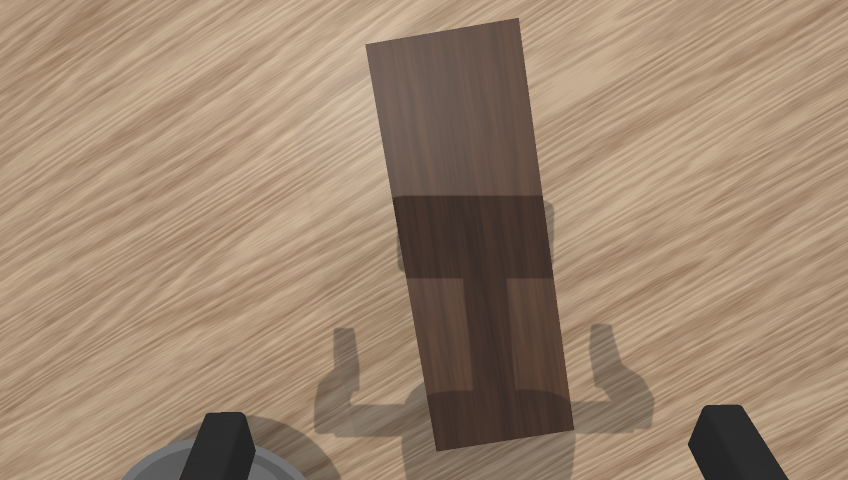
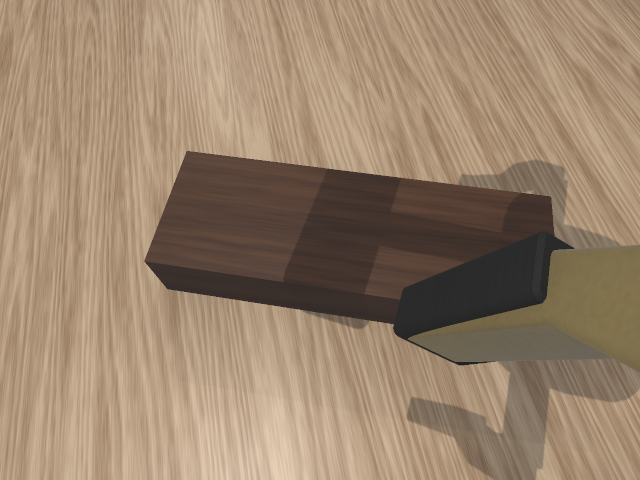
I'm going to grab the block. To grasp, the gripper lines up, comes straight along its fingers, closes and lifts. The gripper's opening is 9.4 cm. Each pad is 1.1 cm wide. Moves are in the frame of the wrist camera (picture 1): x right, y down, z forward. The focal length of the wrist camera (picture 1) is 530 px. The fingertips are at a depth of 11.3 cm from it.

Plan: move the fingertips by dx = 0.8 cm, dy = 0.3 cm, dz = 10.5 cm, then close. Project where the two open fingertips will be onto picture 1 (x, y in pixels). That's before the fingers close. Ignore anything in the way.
(354, 346) and (583, 343)

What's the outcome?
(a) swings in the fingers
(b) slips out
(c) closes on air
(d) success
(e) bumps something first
d
